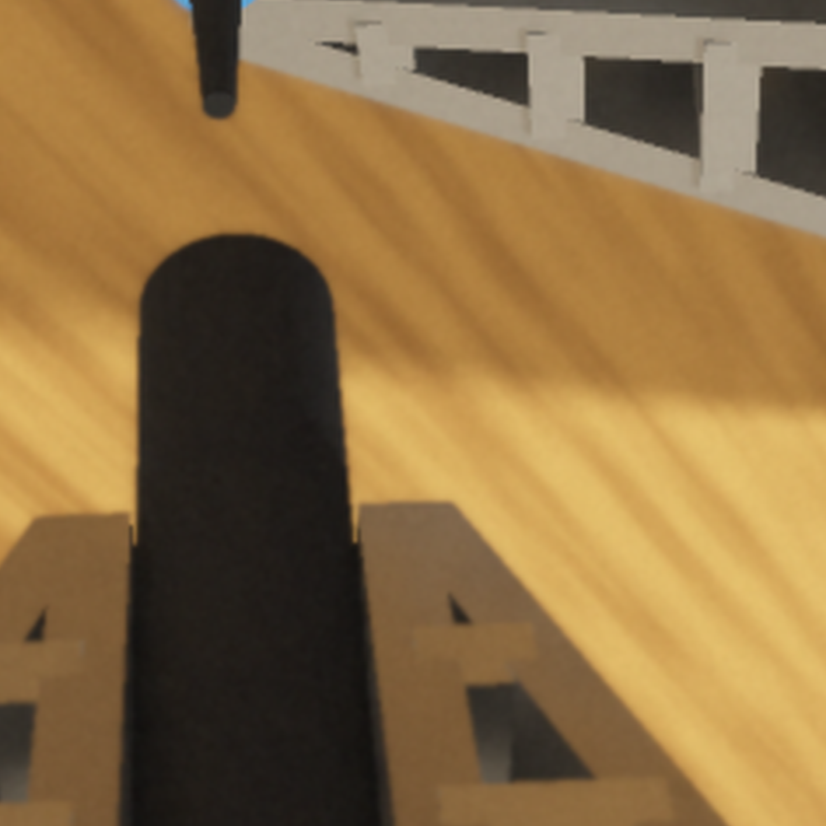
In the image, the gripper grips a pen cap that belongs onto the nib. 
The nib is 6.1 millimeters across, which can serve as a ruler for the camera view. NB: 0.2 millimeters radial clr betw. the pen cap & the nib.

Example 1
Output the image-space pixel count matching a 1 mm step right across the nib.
19.6
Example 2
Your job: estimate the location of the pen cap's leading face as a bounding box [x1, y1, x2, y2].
[137, 228, 334, 388]
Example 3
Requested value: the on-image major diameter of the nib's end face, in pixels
36 px
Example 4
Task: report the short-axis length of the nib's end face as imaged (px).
28 px
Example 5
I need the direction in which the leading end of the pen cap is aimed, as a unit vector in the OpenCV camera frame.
[-0.04, -0.70, 0.71]
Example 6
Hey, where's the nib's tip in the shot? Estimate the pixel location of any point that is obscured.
x=219, y=106
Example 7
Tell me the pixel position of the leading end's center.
x=236, y=310
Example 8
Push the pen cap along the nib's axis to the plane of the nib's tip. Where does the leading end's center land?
x=227, y=85
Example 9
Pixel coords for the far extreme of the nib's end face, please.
x=219, y=119
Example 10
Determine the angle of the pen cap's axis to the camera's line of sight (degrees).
36°
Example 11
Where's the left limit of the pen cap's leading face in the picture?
x=137, y=314
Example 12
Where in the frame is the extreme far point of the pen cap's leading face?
x=238, y=388
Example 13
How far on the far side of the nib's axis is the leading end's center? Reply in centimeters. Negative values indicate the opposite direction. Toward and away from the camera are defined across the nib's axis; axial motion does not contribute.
-0.13
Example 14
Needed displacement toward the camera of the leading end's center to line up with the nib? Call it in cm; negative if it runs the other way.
-0.13
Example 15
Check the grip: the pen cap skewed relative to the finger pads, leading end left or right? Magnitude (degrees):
0°
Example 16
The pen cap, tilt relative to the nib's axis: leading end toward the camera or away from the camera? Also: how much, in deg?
Away, 9°
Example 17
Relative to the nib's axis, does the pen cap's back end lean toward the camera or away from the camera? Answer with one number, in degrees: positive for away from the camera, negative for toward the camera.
-9
